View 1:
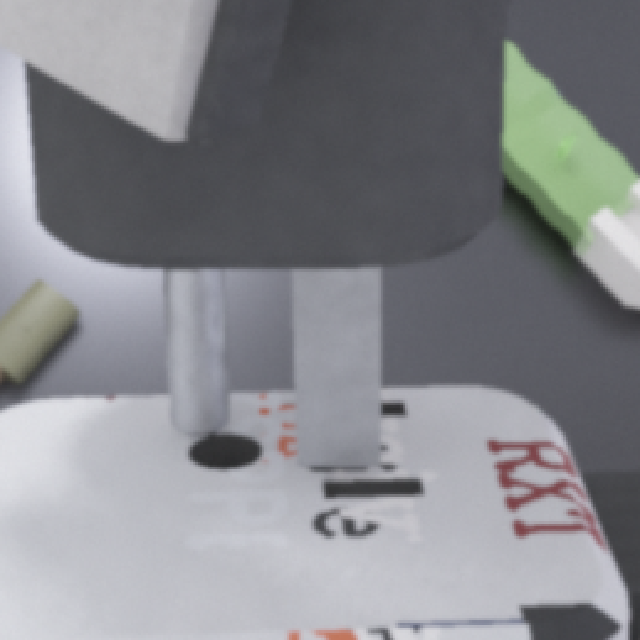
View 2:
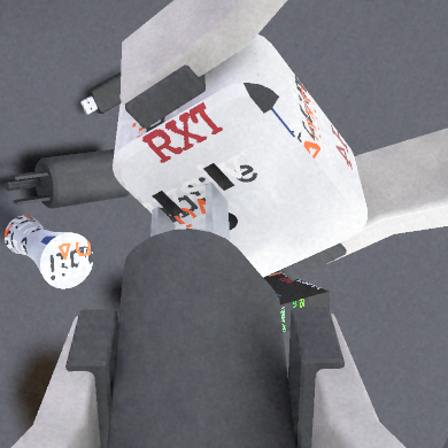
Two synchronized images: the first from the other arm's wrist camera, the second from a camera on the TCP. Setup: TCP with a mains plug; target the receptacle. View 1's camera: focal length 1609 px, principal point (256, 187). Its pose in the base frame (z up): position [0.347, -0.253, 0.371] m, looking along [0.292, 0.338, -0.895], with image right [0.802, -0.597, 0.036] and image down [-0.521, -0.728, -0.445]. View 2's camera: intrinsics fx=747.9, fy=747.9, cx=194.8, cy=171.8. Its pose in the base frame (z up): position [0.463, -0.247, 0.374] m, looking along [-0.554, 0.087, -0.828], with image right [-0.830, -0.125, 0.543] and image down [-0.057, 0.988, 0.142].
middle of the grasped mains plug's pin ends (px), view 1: (274, 425)
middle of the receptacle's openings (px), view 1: (300, 449)
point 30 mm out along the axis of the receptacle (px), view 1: (292, 77)
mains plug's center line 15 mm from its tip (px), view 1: (269, 248)
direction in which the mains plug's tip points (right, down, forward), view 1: [0.03, 0.94, 0.33]
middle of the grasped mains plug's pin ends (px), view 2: (203, 219)
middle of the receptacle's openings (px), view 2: (207, 205)
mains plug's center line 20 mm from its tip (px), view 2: (204, 295)
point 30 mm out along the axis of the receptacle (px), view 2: (209, 325)
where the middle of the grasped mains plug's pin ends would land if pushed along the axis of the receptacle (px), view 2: (202, 216)
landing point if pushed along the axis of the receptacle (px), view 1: (274, 434)

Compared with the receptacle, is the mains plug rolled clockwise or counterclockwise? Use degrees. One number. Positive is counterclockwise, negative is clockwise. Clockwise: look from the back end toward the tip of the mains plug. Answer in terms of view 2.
-4

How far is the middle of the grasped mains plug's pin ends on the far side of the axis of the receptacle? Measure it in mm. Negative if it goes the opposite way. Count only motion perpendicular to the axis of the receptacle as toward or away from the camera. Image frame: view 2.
+3

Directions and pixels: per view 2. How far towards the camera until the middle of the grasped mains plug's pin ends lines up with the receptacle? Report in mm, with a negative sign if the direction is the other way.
+3

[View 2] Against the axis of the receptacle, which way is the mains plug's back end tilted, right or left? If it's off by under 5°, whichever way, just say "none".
none

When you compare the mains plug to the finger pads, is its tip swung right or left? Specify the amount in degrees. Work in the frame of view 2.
0°

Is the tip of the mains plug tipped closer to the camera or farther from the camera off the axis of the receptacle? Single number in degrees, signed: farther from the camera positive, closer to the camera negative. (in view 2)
0
